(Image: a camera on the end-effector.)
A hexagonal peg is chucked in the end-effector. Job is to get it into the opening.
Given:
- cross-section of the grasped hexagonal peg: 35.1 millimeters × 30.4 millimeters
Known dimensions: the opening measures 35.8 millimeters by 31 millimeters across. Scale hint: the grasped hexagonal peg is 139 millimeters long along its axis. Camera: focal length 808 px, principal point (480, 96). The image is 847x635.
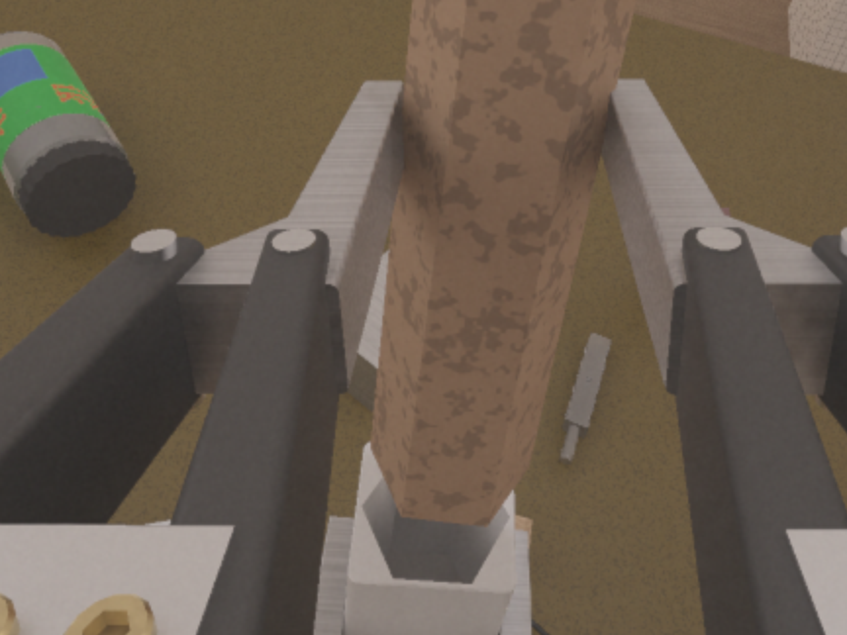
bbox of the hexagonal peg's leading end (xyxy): [379, 407, 517, 523]
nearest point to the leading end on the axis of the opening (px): (447, 456)
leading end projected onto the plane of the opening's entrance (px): (437, 516)
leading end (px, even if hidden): (449, 461)
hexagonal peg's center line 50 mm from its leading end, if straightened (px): (479, 318)
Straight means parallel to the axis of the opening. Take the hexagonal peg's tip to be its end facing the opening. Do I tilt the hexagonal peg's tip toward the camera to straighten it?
No.
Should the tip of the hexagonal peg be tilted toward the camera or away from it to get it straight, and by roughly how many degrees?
Away from the camera, 9°
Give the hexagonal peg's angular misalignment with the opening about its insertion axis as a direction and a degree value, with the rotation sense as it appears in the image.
clockwise 3 deg
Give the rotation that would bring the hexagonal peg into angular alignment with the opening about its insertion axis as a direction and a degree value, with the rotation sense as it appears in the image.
anticlockwise 3 deg
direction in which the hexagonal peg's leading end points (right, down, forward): [-0.13, 0.88, 0.46]
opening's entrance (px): (436, 511)
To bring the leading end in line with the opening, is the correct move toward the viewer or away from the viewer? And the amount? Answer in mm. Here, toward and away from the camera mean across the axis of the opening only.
away, 1.1 mm
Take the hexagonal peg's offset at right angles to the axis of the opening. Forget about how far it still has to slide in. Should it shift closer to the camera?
No
